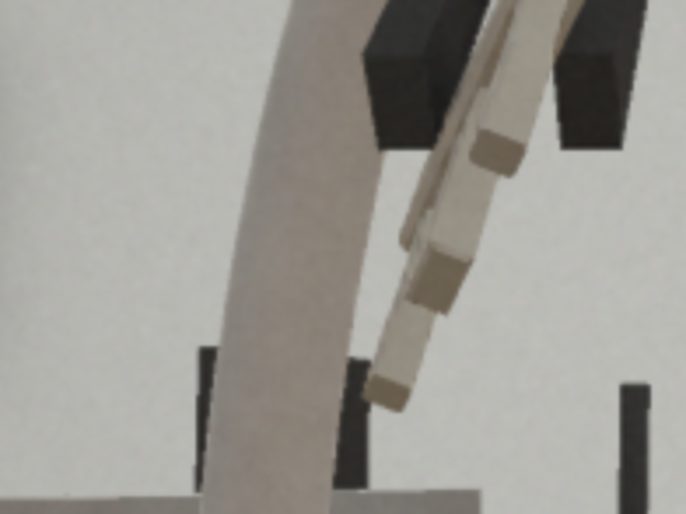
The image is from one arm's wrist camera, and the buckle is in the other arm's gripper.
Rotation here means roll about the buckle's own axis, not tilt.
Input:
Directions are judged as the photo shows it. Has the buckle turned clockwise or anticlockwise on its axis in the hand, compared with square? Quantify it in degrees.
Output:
27° clockwise
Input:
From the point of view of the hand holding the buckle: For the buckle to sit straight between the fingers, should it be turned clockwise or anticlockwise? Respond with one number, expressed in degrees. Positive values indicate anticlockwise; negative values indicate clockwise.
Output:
-27
